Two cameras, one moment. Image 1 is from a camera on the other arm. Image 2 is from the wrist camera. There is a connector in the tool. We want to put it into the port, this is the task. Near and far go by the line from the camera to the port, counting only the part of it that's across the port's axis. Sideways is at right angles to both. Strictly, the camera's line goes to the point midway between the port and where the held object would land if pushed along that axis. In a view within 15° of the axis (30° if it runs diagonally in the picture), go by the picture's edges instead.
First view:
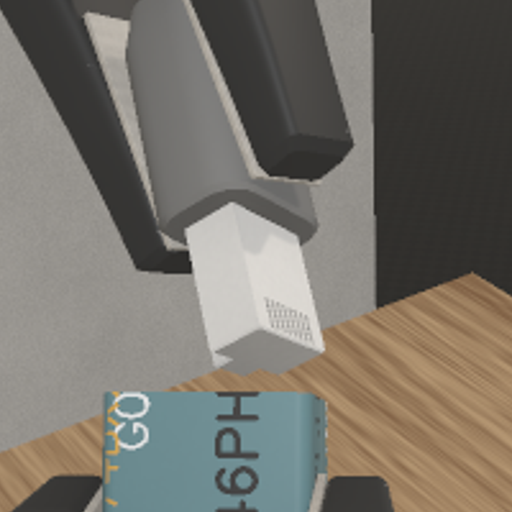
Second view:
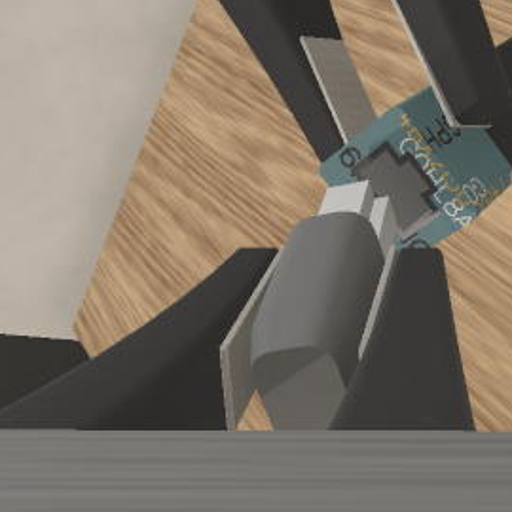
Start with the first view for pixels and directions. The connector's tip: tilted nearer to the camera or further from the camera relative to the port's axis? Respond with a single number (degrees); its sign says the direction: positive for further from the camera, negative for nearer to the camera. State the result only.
-20

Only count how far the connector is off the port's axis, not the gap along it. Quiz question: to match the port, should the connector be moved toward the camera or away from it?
Away from it

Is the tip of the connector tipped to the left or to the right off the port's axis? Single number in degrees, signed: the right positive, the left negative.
12

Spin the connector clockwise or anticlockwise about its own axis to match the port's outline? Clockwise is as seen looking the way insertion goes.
Anticlockwise

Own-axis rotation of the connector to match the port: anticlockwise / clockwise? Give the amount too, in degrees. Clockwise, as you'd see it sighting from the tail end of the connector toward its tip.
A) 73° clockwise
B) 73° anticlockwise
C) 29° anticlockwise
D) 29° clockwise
C

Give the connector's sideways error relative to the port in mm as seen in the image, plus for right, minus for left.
+4.8 mm

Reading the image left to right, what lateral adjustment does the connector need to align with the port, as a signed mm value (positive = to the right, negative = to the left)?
-4.8 mm
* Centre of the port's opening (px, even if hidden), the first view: (223, 397)
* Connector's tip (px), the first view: (269, 352)
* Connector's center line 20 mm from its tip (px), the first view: (233, 192)
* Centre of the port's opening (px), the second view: (395, 191)
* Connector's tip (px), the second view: (359, 215)
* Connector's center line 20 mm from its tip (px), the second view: (338, 286)
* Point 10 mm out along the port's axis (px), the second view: (362, 215)
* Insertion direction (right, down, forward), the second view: [0.40, -0.36, 0.84]
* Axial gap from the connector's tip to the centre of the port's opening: 4.8 mm
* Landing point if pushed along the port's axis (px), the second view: (374, 204)
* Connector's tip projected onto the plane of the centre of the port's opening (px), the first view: (269, 397)
